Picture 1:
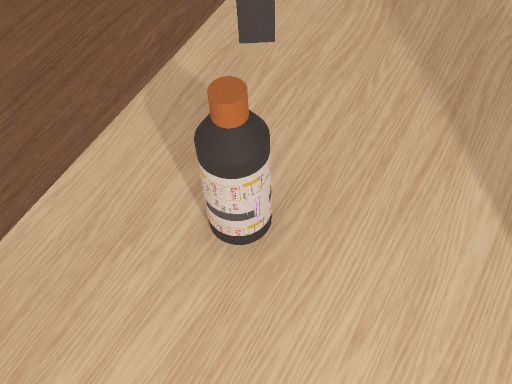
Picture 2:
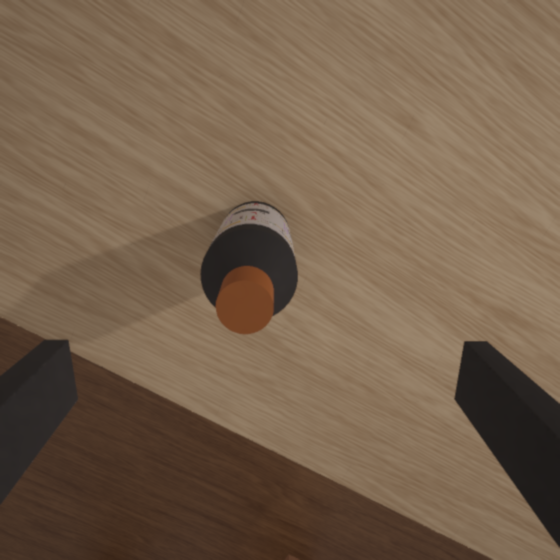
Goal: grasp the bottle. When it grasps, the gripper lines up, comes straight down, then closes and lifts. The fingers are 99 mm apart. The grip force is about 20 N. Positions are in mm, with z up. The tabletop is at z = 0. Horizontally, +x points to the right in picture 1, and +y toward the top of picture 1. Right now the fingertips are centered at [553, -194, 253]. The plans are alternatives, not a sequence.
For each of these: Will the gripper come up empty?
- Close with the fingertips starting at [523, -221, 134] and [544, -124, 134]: No.
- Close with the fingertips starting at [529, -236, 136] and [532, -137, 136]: No.
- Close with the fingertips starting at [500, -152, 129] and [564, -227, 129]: No.
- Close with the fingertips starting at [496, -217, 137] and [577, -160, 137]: No.
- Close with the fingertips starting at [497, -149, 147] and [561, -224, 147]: No.
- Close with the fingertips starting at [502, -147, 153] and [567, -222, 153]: No.
